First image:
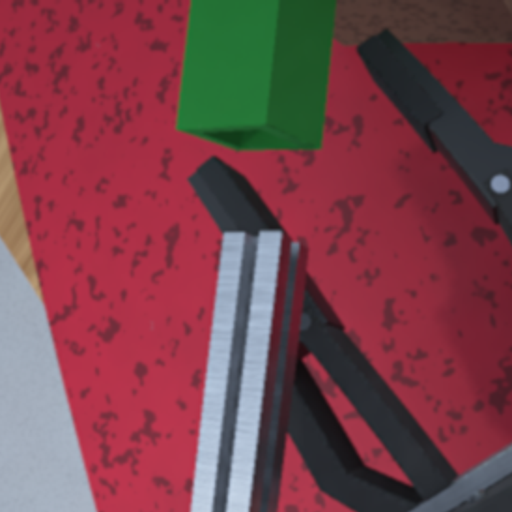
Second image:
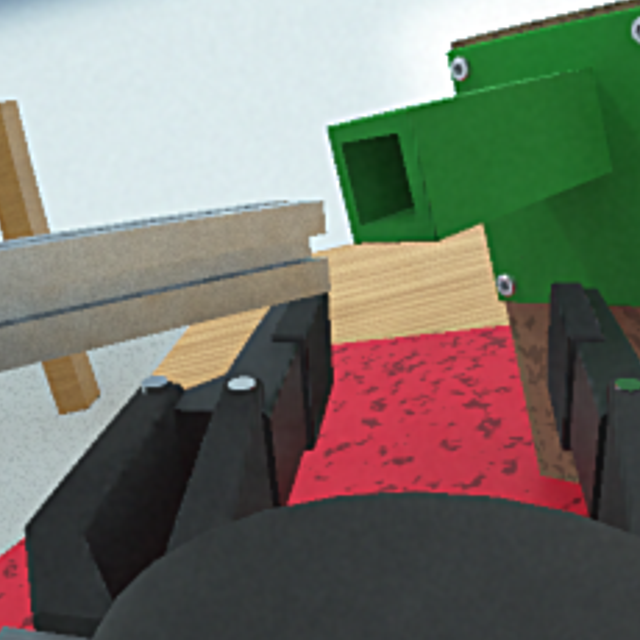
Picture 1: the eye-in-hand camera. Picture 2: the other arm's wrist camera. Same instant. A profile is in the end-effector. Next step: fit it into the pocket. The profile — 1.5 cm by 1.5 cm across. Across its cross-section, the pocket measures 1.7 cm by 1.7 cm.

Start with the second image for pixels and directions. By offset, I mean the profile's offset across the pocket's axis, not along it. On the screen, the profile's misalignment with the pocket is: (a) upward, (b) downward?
(b) downward
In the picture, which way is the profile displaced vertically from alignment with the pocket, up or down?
Down
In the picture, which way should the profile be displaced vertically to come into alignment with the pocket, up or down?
Up
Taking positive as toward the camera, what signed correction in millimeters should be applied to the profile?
-3.3 mm
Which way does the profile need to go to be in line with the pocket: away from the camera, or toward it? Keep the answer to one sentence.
It needs to go away from the camera.
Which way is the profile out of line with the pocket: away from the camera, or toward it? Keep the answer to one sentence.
It is out of line toward the camera.
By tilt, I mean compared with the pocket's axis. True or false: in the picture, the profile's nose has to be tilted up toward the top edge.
True
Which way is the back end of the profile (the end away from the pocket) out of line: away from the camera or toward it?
Toward it
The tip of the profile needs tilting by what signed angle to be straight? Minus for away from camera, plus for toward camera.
+6°
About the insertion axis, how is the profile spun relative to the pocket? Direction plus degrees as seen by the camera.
CW 4°
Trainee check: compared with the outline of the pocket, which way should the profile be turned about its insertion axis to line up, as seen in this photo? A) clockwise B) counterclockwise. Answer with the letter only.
B
